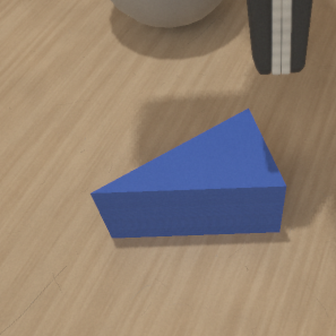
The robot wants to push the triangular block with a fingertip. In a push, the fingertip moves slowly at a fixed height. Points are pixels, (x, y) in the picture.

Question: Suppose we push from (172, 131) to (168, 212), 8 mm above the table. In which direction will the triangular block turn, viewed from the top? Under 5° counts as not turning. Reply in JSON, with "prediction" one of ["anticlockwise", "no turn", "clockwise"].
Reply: {"prediction": "anticlockwise"}
